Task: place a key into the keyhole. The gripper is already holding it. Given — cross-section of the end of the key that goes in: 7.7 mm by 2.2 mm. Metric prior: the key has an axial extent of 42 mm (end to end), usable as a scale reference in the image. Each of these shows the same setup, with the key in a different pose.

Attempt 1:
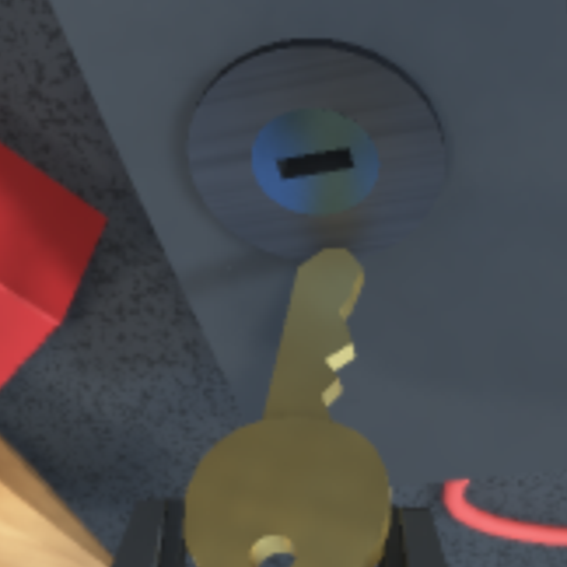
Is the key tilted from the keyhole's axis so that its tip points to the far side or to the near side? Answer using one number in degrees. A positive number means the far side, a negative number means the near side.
-4
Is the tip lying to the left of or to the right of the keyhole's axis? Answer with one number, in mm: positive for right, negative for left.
3.8
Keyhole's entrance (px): [314, 163]

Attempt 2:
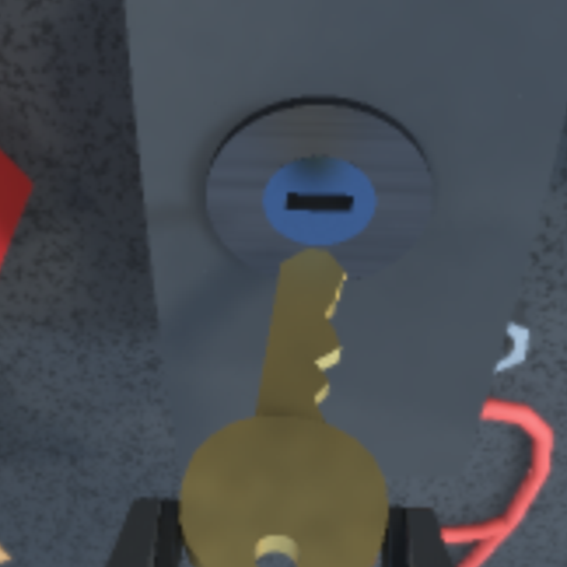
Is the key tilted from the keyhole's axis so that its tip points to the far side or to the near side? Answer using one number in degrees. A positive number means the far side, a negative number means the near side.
-2
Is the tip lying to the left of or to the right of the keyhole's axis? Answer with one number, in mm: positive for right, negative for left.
-0.3
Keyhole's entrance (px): [319, 202]

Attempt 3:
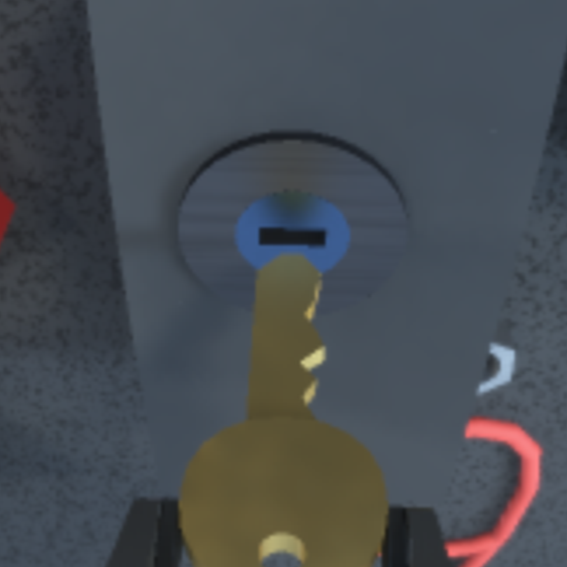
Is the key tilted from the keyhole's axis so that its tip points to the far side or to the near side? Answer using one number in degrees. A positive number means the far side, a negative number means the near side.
0
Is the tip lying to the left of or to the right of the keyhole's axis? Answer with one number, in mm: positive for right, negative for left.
0.0
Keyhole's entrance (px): [292, 236]

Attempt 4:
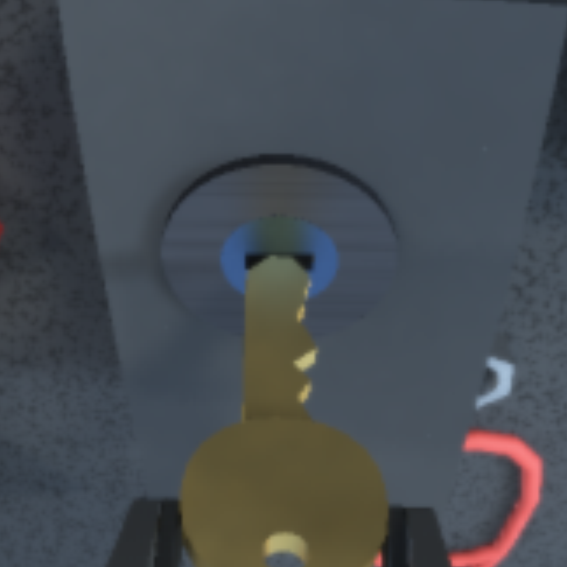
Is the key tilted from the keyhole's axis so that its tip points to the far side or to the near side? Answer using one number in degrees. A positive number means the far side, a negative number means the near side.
1
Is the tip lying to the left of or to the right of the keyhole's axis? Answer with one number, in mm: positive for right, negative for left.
0.0
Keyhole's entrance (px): [279, 261]

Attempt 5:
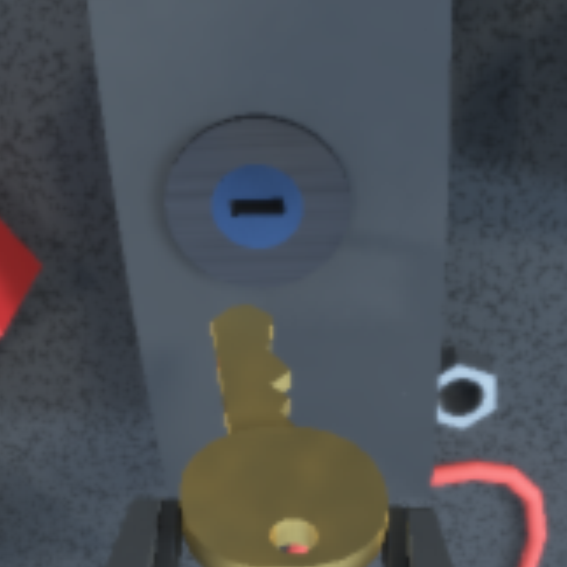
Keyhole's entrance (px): [257, 207]

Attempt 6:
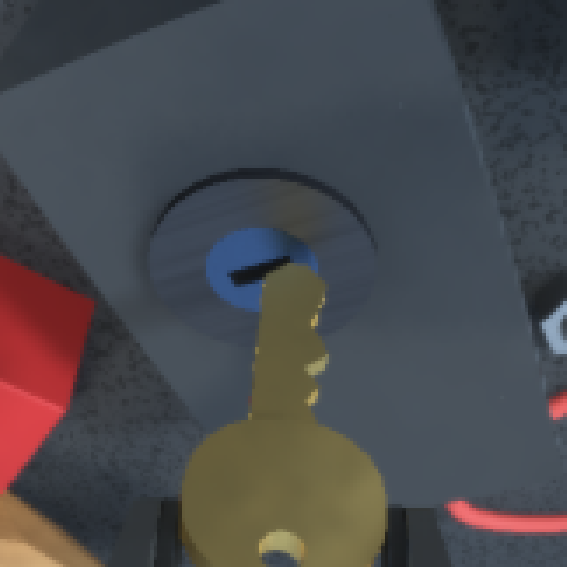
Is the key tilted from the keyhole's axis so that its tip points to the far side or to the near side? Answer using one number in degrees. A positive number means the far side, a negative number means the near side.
2
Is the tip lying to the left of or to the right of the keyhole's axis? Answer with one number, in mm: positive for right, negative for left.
4.2
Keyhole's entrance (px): [262, 271]

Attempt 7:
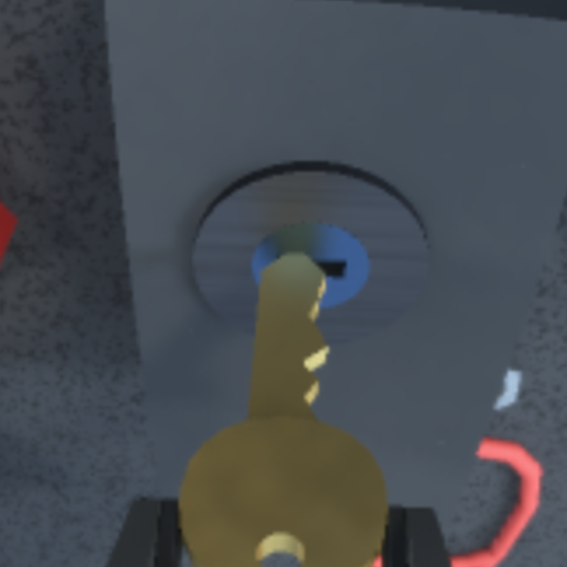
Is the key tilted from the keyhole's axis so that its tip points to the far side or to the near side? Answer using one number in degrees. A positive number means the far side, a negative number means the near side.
0
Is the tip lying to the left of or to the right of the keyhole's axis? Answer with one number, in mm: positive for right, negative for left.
-1.7
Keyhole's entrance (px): [310, 267]

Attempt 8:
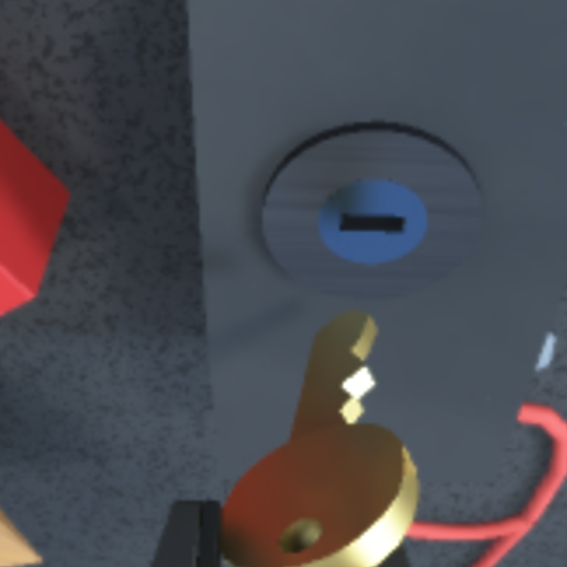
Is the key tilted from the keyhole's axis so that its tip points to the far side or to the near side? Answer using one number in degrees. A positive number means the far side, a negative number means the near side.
16
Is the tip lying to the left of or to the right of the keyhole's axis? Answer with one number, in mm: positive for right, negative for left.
-3.5
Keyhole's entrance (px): [372, 223]
